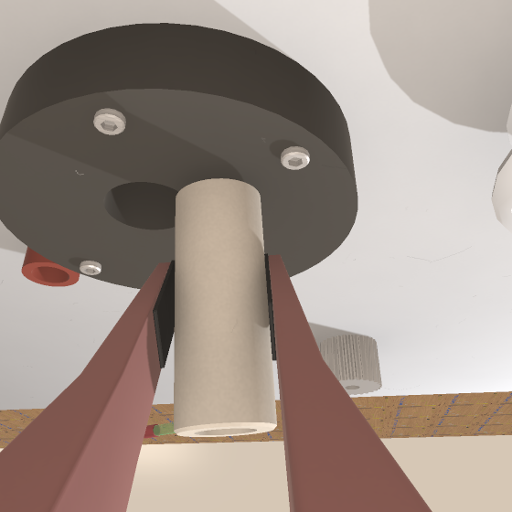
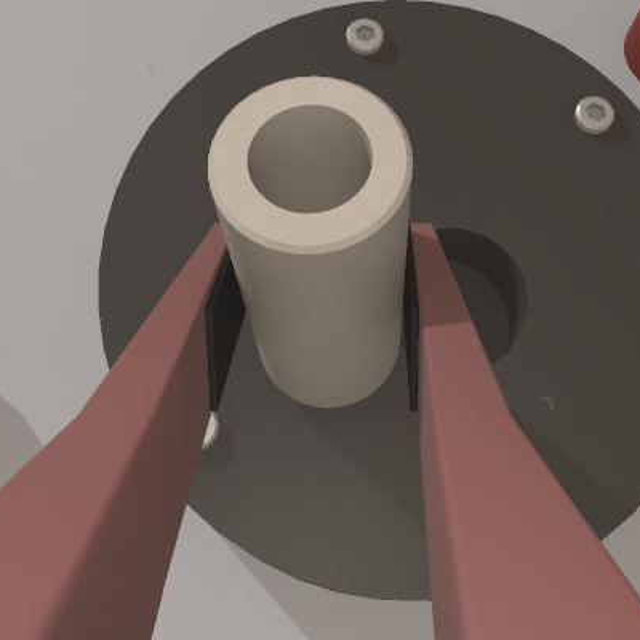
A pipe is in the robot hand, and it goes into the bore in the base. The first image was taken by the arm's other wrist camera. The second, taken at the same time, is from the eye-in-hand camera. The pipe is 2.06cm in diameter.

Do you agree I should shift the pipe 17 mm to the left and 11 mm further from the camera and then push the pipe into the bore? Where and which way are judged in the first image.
Not yet. Tilt the pipe's back end 4.2° to the left and 5.4° nearer to the camera, pivoting on its tip. Then make that move, and push it straight in.
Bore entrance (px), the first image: (148, 207)
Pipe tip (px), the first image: (218, 200)
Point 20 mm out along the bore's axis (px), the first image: (139, 277)
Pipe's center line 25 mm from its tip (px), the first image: (221, 298)
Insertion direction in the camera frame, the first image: [0.00, -0.84, 0.55]
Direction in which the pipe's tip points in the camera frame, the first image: [-0.05, -0.89, 0.46]
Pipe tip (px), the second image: (329, 337)
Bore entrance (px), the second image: (454, 297)
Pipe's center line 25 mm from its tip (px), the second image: (322, 268)
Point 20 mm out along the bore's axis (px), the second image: (474, 256)
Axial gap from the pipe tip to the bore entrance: 3 mm
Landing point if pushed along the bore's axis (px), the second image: (329, 342)
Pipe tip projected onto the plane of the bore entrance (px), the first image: (218, 189)
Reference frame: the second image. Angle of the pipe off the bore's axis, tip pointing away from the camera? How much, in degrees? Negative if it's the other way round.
-5.0
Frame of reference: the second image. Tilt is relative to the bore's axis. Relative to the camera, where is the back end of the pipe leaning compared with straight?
Away from the camera
